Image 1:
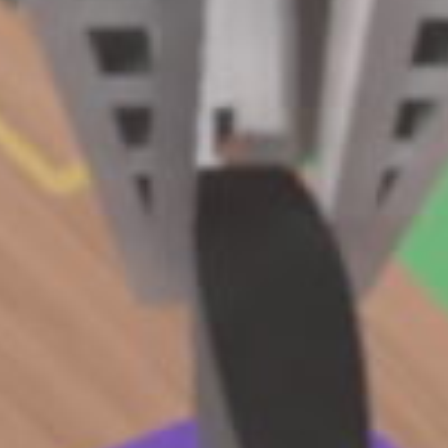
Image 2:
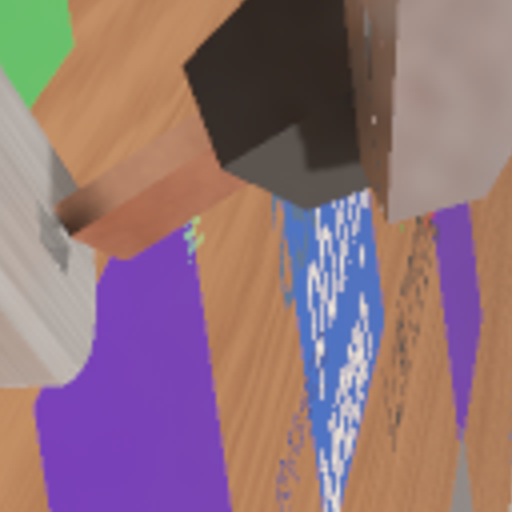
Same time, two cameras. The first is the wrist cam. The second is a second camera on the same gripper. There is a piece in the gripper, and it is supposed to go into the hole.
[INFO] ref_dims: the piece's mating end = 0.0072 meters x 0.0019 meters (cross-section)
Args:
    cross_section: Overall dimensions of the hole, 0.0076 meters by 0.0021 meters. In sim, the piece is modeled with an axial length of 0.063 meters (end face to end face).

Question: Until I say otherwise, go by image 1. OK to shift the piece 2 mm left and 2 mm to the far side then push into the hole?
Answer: No. That move goes the wrong way. Tilt the piece's back end 11° left and 27° to the far side, pivoting on its tip. Move the piece 2 mm left and 2 mm to the near side. Then slide it straight in.
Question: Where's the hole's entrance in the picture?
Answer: x=224, y=135
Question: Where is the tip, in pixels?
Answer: x=231, y=169
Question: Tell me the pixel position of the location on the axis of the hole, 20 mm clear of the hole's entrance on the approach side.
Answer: x=158, y=293
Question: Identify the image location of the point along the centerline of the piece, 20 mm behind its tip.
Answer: x=249, y=257
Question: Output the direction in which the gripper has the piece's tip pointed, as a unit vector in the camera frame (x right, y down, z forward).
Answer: [0.03, -0.35, 0.93]
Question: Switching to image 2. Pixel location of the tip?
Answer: x=92, y=236
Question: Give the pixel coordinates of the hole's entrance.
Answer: x=53, y=241
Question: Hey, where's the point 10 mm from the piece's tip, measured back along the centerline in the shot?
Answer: x=231, y=147
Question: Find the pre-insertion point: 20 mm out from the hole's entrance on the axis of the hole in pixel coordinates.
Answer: x=411, y=216
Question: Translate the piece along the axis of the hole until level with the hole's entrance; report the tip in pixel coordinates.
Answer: x=64, y=238
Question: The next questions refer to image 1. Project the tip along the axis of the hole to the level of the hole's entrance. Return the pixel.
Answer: x=236, y=156
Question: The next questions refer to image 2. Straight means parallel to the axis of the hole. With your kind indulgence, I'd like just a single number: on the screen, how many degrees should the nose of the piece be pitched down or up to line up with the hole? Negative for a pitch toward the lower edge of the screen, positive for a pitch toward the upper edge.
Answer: +26°
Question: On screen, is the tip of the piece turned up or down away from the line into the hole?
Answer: down
